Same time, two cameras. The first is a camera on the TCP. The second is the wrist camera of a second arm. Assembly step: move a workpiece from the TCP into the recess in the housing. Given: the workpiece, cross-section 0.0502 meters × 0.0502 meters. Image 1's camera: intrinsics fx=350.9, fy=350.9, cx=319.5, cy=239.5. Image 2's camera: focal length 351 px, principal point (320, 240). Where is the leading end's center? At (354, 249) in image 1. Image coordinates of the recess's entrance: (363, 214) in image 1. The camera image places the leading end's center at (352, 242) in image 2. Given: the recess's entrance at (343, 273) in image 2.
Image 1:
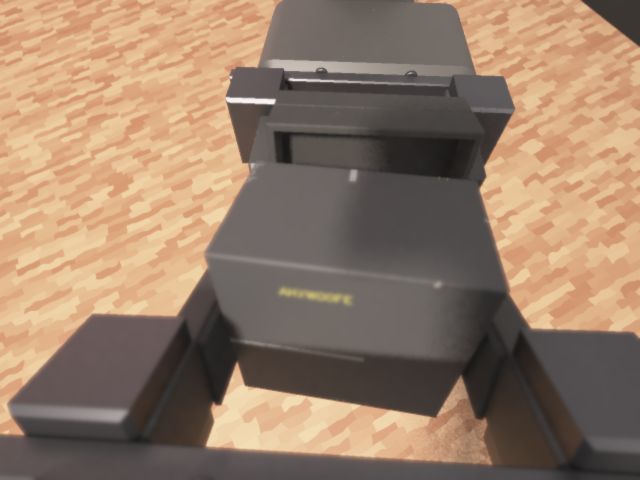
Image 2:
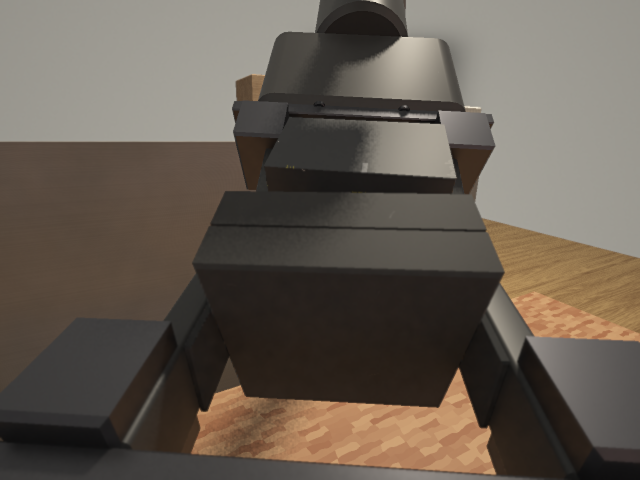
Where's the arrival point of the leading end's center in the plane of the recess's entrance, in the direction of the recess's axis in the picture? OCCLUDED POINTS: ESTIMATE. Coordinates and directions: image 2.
(352, 276)
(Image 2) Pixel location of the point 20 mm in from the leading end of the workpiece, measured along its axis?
(357, 203)
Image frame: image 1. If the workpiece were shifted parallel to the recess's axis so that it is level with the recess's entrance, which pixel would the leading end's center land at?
(354, 216)
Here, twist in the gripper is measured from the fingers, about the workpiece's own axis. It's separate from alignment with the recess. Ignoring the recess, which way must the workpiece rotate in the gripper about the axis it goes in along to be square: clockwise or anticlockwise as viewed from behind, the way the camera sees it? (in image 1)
anticlockwise
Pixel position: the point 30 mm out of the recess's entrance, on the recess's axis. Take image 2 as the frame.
(345, 208)
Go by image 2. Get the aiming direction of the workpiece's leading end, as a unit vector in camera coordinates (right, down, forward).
[-0.16, 0.67, -0.72]
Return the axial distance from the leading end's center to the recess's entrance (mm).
14.3
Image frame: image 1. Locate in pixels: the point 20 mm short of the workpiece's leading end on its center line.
(347, 307)
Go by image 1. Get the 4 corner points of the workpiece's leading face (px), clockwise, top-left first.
(256, 160), (477, 180), (428, 314), (274, 294)
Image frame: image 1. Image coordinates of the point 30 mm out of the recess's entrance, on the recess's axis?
(366, 291)
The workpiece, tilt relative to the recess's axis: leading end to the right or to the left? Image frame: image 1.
right
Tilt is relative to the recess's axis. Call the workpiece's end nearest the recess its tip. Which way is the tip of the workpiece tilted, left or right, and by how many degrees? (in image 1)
Right, 5 degrees
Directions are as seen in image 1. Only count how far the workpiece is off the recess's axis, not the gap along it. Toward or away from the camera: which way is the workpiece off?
Away from the camera
